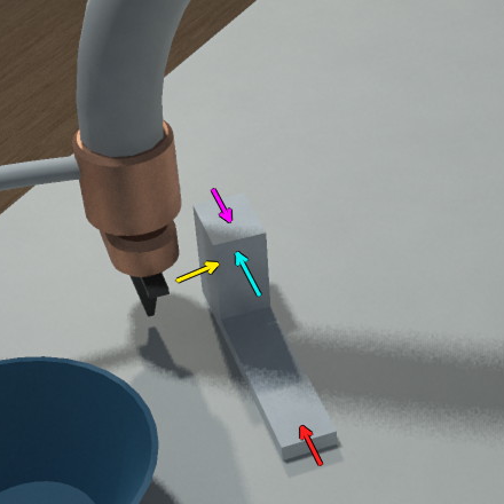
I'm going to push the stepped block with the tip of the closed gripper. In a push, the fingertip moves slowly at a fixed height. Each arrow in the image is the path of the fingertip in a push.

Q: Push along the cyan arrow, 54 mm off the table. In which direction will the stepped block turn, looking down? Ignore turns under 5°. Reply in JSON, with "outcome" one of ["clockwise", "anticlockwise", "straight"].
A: {"outcome": "straight"}
